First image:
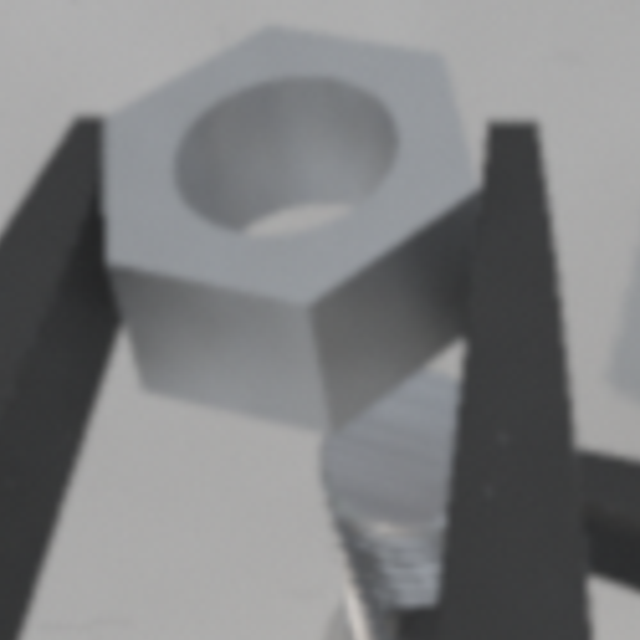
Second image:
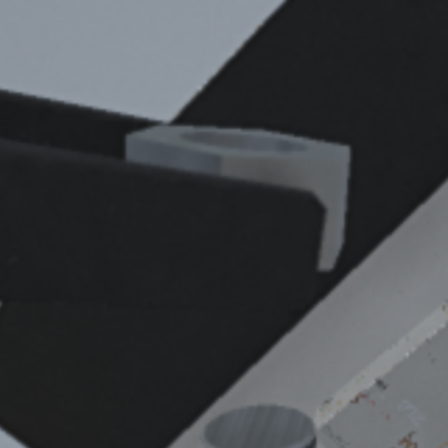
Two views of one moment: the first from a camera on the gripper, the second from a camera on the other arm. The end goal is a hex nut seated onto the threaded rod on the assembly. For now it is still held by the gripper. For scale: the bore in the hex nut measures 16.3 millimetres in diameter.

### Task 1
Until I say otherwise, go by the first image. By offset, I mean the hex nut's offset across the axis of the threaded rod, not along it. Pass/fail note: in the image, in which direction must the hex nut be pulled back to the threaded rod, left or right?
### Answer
Right
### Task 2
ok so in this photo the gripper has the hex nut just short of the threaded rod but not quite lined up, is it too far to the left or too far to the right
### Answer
too far to the left
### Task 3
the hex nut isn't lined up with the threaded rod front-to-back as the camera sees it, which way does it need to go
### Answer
forward, toward the camera
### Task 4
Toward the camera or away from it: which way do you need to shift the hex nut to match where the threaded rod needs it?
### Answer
Toward
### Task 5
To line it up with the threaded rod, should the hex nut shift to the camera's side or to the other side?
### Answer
the camera's side
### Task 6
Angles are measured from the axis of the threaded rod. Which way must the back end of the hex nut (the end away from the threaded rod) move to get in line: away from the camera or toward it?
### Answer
Toward it
